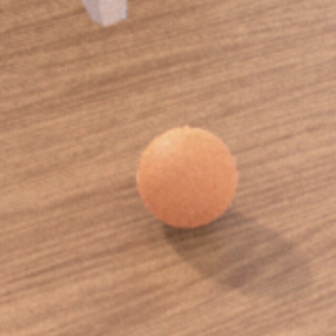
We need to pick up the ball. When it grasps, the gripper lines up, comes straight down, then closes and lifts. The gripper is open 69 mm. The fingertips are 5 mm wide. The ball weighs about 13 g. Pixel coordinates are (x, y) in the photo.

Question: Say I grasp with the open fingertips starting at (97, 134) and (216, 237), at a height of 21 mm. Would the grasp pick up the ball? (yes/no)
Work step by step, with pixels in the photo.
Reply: Way in: clear.
The fingers overlap it by 9 mm from their tips.
They only catch its edge, so the first finger pushes it aside.
Answer: no
